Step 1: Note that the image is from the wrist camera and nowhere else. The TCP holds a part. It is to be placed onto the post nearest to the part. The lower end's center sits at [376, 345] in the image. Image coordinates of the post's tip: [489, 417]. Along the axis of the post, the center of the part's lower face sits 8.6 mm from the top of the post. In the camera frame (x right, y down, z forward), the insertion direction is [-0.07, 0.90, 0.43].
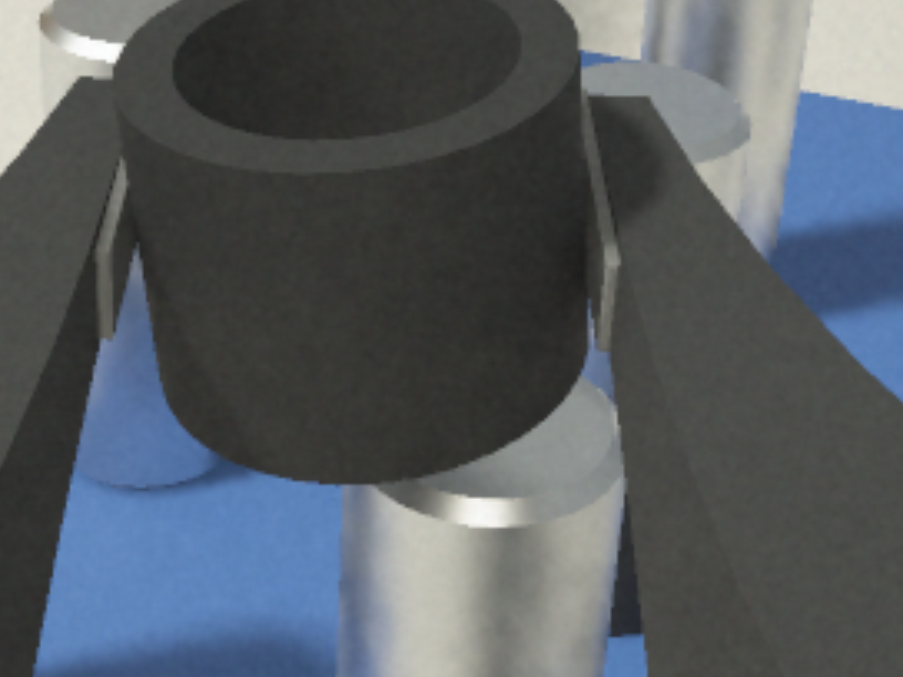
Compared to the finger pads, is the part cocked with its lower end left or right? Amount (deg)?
6 degrees right
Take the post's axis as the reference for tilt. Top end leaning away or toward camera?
toward
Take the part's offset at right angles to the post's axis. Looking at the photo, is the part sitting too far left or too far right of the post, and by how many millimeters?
Too far left, 7 mm
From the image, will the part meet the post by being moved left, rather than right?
No
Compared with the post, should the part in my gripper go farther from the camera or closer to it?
It should go farther from the camera.
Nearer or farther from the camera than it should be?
nearer
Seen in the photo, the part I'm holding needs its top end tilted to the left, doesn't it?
No
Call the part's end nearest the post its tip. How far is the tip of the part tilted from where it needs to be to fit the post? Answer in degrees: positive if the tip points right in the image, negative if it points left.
+6°
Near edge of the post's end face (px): [487, 499]
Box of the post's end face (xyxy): [363, 345, 613, 499]
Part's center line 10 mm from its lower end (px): [361, 197]
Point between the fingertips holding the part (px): [366, 119]
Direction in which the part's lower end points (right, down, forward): [0.04, 0.88, 0.46]
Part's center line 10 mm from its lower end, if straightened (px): [382, 194]
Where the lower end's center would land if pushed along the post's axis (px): [370, 465]
